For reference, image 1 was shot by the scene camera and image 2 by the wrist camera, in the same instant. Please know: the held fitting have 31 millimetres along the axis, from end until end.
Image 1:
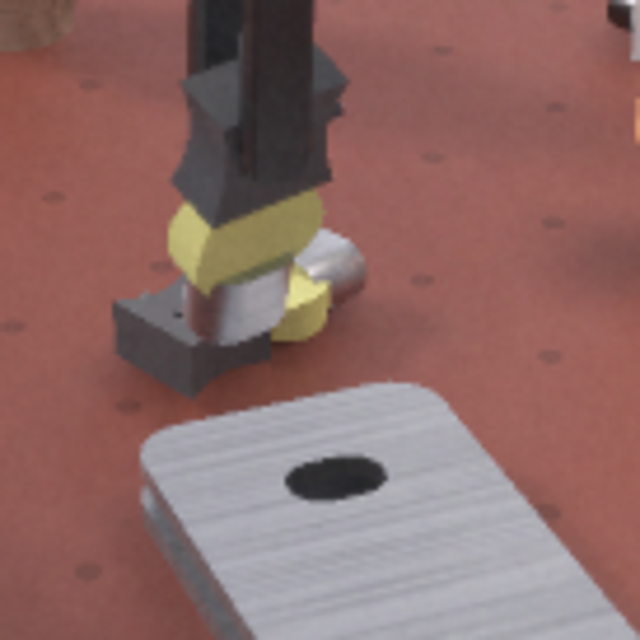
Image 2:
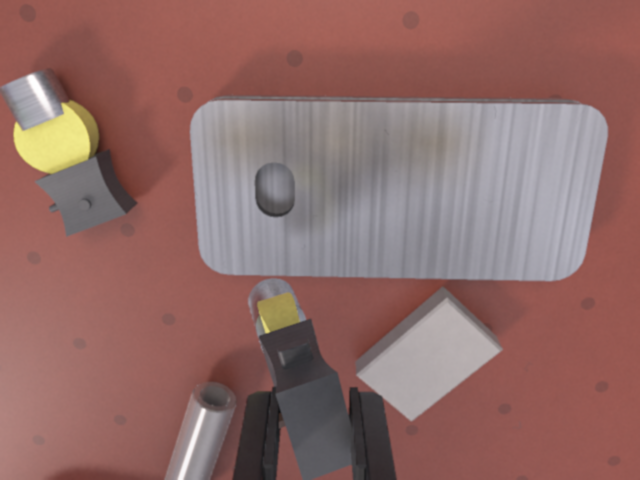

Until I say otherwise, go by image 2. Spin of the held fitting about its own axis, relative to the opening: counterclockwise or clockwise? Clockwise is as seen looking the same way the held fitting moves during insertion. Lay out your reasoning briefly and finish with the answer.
Across its tip, its midline runs from (252, 313) to (294, 299)
Matched to the opening, that would run from (251, 309) to (294, 304)
So it's rolled about 13° counterclockwise
So: counterclockwise
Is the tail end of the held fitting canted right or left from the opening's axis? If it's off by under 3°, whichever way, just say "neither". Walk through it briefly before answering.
Tip at (273, 306)
30 mm back along its center line: (317, 422)
If it were straight, that would be at (246, 424)
The difference has a component of 67.5 px right
At about 8.2 px/mm, that's 67.5 / 8.2 = 8.2 mm
Its tail end leans asin(8.2 / 30) = 16° that way, so its tip points left
So: right
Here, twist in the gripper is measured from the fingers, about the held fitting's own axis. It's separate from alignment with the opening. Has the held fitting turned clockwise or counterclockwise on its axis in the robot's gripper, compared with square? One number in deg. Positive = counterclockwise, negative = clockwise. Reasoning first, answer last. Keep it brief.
Across its tip, its midline runs from (252, 313) to (294, 299)
Square in the fingers, that would run from (251, 309) to (294, 304)
So it's rolled about 13° counterclockwise
So: 13
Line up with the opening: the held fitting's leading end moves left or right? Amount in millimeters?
left, 5.6 mm
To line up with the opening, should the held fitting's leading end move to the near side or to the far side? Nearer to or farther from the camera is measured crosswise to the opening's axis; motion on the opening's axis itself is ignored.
near side
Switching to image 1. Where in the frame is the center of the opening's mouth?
(336, 478)
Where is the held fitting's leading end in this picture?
(234, 312)
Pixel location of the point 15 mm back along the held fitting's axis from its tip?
(248, 206)
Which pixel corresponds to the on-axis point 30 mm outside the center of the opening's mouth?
(343, 238)
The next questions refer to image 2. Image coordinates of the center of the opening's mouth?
(274, 190)
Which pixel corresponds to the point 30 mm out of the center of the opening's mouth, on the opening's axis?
(254, 246)
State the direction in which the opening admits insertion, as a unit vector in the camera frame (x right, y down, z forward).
[0.03, -0.36, 0.93]
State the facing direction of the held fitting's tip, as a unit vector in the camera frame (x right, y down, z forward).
[-0.25, -0.37, 0.90]
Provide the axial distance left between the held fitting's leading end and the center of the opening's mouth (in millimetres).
25.2 mm
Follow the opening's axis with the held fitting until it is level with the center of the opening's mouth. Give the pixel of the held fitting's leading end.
(286, 249)
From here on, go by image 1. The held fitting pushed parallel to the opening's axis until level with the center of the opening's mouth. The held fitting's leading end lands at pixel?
(234, 513)
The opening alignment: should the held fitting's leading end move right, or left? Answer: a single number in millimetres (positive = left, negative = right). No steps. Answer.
-11.1
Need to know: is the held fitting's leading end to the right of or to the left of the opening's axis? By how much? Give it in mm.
left, 11.1 mm
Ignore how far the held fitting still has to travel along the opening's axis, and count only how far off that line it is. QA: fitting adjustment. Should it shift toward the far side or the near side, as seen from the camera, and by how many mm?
Far side, 7.0 mm
